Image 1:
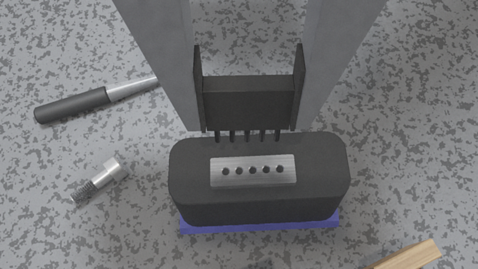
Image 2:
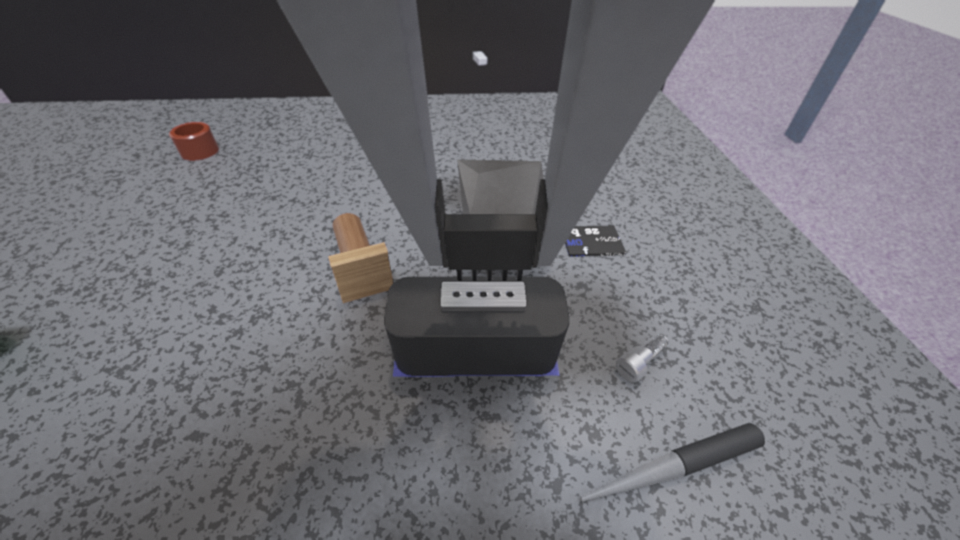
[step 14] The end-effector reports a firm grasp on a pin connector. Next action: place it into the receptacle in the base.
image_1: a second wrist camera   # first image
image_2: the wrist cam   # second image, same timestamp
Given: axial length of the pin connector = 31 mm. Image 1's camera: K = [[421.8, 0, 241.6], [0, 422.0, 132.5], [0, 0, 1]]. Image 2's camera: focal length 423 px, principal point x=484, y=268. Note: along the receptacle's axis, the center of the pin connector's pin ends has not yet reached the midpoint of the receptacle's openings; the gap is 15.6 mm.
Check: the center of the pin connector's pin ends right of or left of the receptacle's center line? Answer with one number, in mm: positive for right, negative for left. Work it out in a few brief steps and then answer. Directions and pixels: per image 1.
Leading end at x=247, y=140, receptacle at x=252, y=170
Gap along the axis ≈ 15.6 mm
Pushed straight in, it lands at x=247, y=158
Its miss has a component of 4.8 px left
Scale that way ≈ 2.65 px/mm
Offset = 4.8 / 2.65 = 1.8 mm
Answer: -1.8
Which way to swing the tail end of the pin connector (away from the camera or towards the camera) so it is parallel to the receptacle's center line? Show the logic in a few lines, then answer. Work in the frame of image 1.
If it were straight, the pin connector would be seen about 26° from end-on
It's seen about 32° from end-on
Its tail end leans 32 - 26 = 6° away from the camera, so its leading end points towards the camera
Answer: towards
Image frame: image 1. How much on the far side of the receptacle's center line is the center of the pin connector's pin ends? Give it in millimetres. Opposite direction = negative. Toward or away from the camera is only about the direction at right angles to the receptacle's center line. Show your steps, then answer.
Image 1: leading end at x=247, y=140, receptacle at x=252, y=170
Image 2: leading end at x=489, y=279, receptacle at x=483, y=293
Let g be the gap along the axis, d the offset away from image 1's camera, and s the offset to the right in image 1
s ≈ -1.8 mm
In image 1 it looks 10.4 mm out along the axis: 0.37 g + 0.93 d + 0.01 s = 10.4
In image 2 it looks 5.1 mm out along the axis: 0.59 g - 0.81 d - 0.01 s = 5.1
Solving: g = 15.5 mm, d = 5.0 mm
Answer: 5.0
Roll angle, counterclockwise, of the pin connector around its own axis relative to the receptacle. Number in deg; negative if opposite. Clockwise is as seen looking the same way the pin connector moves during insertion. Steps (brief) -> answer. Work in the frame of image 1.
Across its leading end, its midline runs from x=215, y=140 to x=279, y=139
Matched to the receptacle, that would run from x=215, y=141 to x=279, y=138
So it's rolled about 1° clockwise
Answer: -1
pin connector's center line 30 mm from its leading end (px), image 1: x=248, y=84
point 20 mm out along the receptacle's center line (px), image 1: x=252, y=147
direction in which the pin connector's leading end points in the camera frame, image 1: [0.00, 0.55, 0.84]
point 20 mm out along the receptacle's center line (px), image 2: x=484, y=259
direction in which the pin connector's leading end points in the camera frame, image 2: [0.00, 0.55, 0.84]
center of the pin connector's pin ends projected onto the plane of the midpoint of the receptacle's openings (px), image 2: x=488, y=304
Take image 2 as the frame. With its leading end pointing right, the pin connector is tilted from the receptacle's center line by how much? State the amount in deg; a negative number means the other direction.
1
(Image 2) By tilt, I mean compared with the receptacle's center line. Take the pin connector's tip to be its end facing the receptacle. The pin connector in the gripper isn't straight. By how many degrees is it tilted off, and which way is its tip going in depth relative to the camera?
6°, tip away from the camera
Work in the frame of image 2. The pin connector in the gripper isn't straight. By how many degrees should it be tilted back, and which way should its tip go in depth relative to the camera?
6°, tip toward the camera
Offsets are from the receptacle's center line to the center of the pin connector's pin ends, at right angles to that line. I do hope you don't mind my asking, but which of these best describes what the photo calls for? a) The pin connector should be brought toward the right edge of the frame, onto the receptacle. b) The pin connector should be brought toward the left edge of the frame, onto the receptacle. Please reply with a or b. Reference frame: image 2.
b
